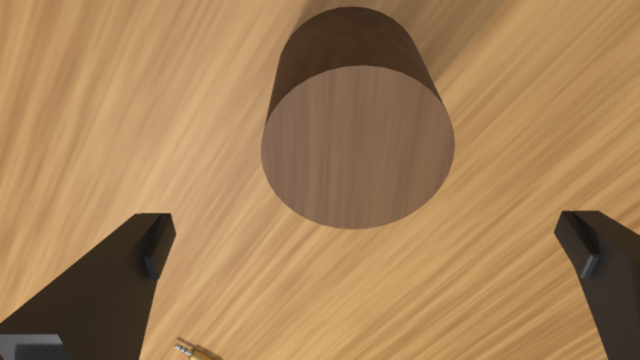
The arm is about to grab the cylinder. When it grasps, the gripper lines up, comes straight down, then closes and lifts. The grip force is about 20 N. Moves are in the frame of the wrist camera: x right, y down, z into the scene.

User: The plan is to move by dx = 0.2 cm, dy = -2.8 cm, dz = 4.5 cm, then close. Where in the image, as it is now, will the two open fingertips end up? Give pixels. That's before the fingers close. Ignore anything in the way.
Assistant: (218, 135) and (497, 133)

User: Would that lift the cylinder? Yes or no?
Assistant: Yes
